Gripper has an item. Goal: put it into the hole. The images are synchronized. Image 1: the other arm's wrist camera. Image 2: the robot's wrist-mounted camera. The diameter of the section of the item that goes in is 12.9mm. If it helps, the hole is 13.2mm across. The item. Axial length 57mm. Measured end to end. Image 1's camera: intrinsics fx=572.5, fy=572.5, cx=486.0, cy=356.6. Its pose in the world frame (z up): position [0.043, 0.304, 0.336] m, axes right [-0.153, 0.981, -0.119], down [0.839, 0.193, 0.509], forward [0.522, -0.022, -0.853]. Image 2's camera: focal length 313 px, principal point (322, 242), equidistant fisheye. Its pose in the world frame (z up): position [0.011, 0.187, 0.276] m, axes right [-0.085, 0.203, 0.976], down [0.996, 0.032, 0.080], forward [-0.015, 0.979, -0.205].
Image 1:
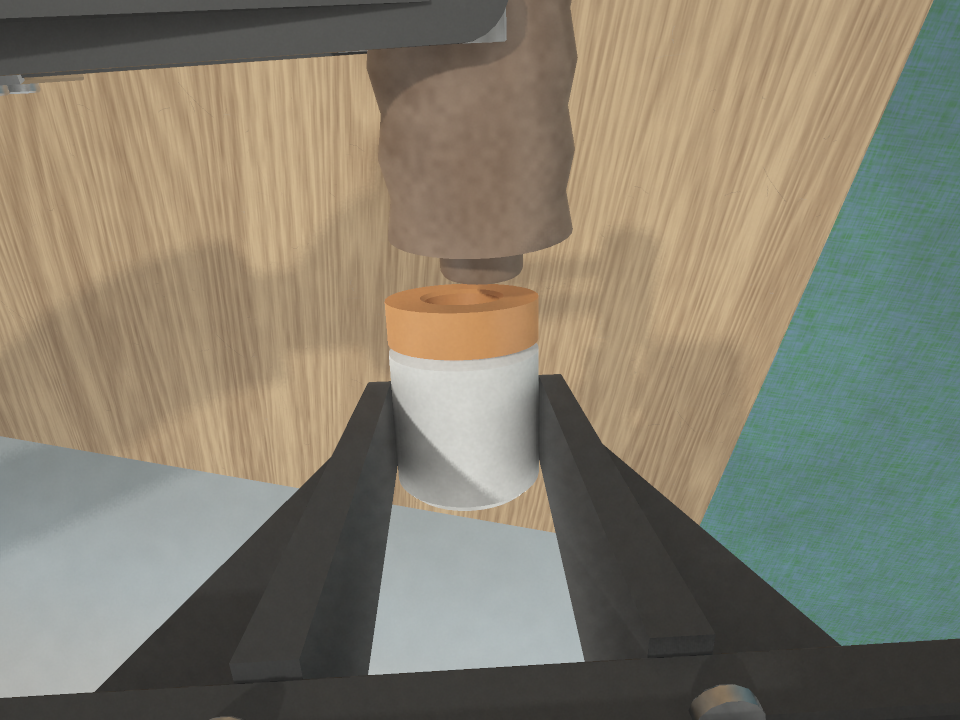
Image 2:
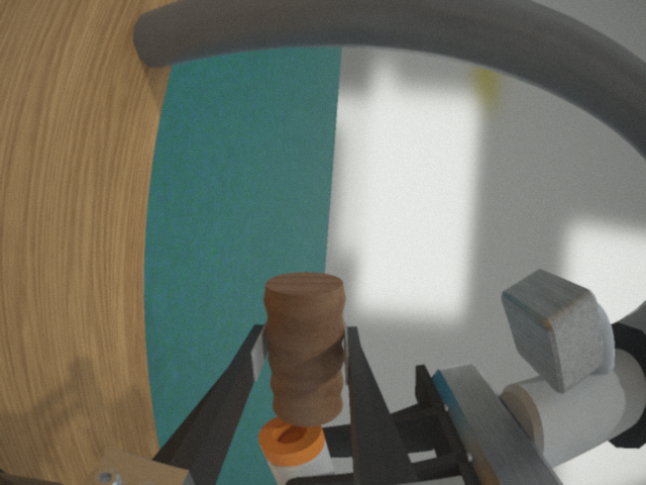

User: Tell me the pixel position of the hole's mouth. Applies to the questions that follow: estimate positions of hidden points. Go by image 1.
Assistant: (461, 296)
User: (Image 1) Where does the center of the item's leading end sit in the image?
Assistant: (481, 270)
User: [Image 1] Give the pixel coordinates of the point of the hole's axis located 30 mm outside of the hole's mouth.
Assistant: (454, 109)
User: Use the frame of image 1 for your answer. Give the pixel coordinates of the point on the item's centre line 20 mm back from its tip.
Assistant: (475, 134)
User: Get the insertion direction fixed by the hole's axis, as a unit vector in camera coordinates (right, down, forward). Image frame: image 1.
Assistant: [0.03, 0.96, 0.29]
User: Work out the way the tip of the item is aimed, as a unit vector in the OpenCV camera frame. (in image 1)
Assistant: [0.04, 0.88, 0.47]
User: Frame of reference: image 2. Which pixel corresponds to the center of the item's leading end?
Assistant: (308, 415)
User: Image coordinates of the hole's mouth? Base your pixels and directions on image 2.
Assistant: (289, 432)
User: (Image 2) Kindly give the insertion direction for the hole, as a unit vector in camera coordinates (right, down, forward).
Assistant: [0.19, 0.97, 0.14]
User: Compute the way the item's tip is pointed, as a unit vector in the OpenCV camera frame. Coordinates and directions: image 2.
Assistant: [0.00, 0.98, 0.17]
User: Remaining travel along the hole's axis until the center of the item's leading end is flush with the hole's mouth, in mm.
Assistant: 6 mm
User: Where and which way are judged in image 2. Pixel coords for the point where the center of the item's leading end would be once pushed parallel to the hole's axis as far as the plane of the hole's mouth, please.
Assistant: (310, 425)
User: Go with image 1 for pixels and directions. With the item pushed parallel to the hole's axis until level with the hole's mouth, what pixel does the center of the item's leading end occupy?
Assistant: (483, 306)
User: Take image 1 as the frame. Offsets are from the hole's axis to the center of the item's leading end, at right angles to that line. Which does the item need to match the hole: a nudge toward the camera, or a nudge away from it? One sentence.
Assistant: It needs a nudge away from the camera.
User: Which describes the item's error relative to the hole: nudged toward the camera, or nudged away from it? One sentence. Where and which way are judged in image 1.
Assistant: It's nudged toward the camera.
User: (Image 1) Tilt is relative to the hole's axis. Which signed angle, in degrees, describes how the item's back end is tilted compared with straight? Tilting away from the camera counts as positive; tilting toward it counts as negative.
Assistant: -11°
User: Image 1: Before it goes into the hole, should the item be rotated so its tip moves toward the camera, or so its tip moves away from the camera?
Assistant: It should be rotated so its tip moves toward the camera.
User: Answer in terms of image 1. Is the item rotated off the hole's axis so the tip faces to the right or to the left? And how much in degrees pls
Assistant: 1 deg right
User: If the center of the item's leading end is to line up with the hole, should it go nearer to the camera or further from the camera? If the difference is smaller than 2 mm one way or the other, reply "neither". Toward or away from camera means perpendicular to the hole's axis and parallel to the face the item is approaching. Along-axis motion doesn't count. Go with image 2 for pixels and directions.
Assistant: neither
